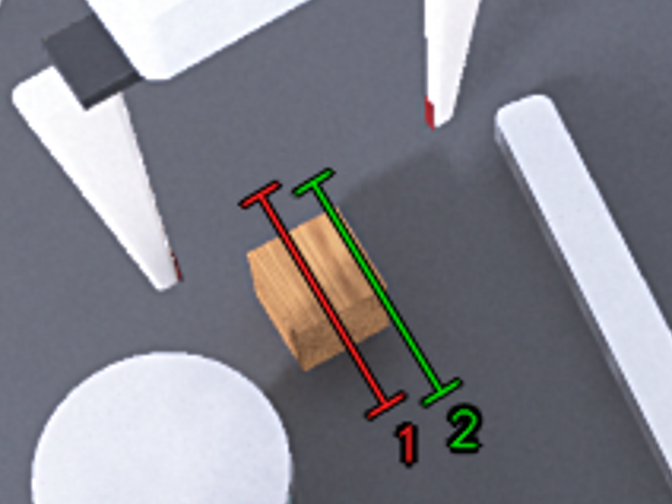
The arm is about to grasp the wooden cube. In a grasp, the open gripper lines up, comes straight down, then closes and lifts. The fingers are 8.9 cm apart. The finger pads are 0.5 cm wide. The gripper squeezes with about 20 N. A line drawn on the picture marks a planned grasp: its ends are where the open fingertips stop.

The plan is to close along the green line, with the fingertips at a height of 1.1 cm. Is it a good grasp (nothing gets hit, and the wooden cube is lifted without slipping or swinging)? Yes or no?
No
